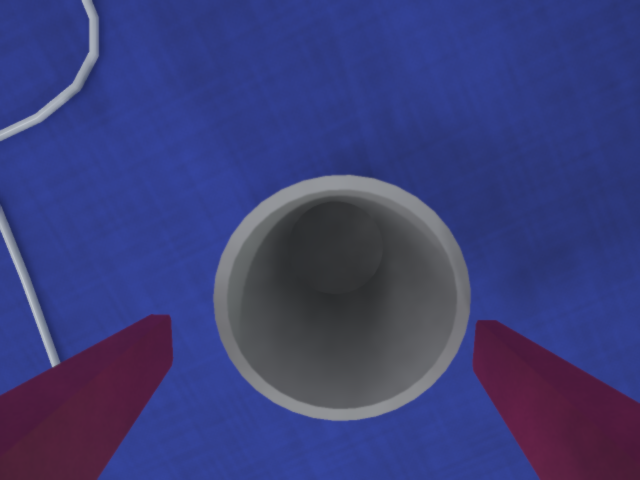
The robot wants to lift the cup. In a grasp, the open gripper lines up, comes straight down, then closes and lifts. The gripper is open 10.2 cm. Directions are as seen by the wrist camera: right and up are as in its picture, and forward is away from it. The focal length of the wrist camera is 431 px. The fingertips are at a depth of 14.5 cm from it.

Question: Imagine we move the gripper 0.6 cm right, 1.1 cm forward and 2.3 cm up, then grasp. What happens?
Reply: It's held firmly, and lifts cleanly.
